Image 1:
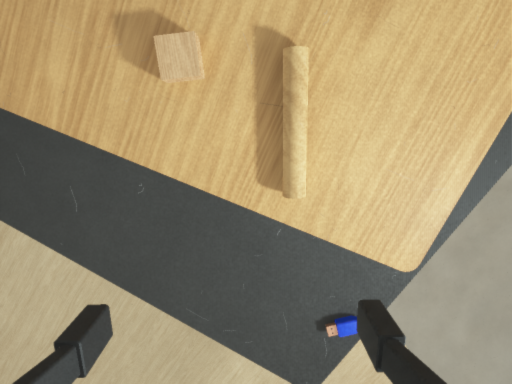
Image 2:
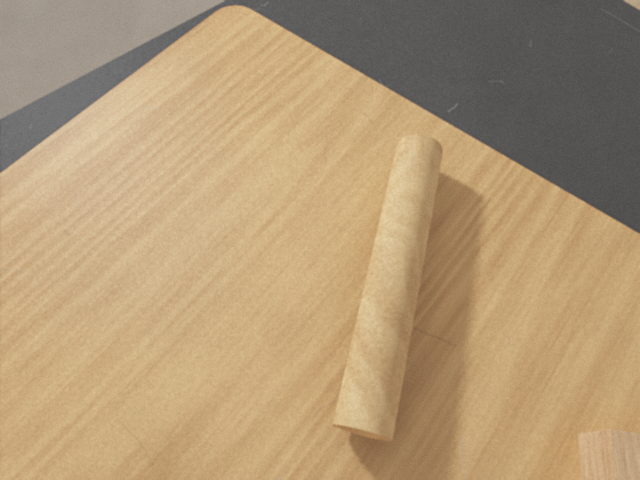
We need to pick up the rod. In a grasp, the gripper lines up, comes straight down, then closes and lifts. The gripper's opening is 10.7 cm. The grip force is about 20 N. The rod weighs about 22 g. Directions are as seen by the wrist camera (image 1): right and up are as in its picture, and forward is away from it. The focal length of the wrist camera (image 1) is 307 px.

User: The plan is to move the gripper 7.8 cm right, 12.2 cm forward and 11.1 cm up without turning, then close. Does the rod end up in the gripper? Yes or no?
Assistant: Yes

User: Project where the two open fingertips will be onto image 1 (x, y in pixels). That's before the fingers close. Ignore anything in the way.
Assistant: (274, 125) and (402, 123)

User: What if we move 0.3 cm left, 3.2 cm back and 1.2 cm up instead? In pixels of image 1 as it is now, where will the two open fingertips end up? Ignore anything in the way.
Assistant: (56, 324) and (378, 319)

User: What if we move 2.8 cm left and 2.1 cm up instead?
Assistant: (48, 271) and (293, 266)
